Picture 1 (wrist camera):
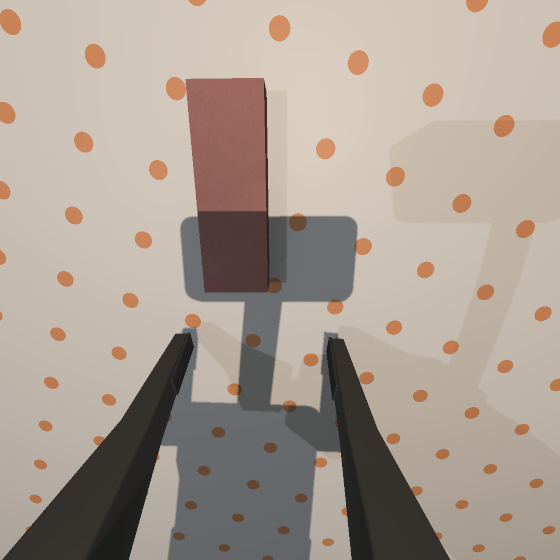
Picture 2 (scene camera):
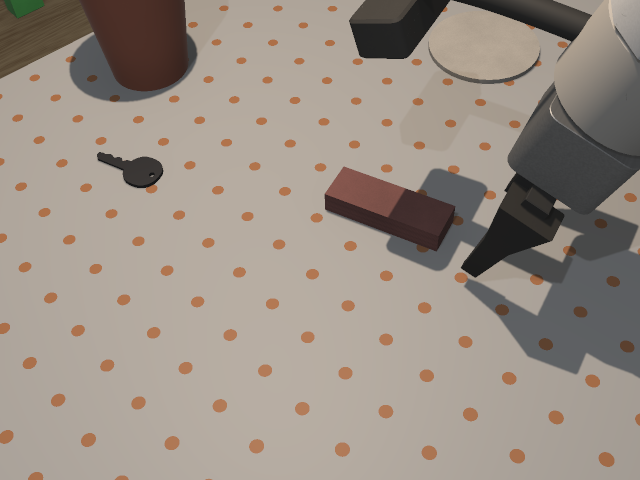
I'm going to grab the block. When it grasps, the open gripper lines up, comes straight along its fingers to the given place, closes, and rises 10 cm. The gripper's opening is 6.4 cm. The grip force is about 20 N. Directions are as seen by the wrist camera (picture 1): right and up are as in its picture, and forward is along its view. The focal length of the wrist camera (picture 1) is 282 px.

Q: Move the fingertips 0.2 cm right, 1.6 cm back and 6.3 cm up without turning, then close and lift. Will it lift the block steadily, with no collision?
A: Yes.
